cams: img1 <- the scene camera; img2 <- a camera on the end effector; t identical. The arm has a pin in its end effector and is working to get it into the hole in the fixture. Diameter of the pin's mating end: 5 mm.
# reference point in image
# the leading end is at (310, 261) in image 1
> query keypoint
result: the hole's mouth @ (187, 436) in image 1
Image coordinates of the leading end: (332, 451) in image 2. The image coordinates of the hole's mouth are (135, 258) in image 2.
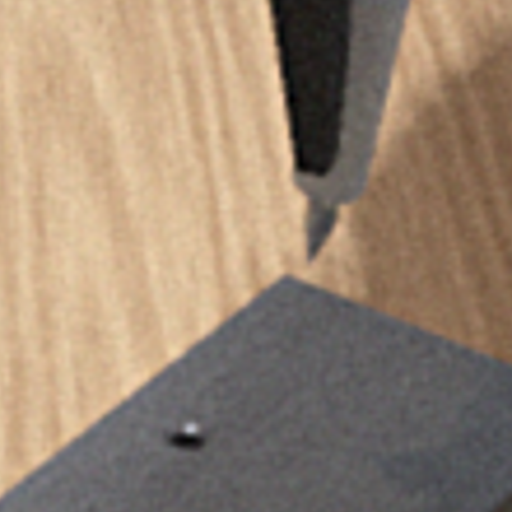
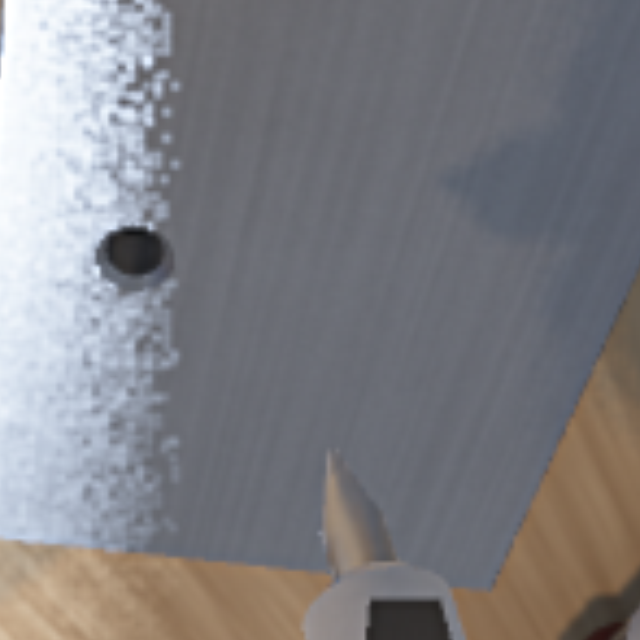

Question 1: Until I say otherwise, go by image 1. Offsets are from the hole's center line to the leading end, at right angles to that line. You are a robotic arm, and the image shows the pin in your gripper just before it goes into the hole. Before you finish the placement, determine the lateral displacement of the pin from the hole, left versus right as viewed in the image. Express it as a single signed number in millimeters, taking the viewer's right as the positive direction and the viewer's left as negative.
+16.1 mm

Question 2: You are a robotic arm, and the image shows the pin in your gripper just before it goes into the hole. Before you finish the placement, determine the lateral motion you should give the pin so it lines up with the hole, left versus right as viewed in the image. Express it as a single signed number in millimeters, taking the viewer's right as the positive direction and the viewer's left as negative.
-16.1 mm

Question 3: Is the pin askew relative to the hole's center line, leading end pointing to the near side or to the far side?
Far side

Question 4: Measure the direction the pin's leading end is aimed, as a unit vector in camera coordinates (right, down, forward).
[-0.16, 0.62, 0.77]

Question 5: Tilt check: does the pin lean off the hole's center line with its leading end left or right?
Left

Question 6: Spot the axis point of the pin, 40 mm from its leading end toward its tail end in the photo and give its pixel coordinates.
(360, 39)

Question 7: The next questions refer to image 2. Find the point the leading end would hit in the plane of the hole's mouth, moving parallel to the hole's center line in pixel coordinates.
(302, 202)

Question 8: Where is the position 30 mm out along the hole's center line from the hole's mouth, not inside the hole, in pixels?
(138, 493)

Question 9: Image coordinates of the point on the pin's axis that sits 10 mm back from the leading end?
(361, 555)

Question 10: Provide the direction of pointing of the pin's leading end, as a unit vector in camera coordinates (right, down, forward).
[-0.24, -0.84, 0.50]

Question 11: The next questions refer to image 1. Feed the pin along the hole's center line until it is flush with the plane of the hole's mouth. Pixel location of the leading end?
(292, 442)

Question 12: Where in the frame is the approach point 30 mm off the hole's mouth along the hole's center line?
(199, 266)
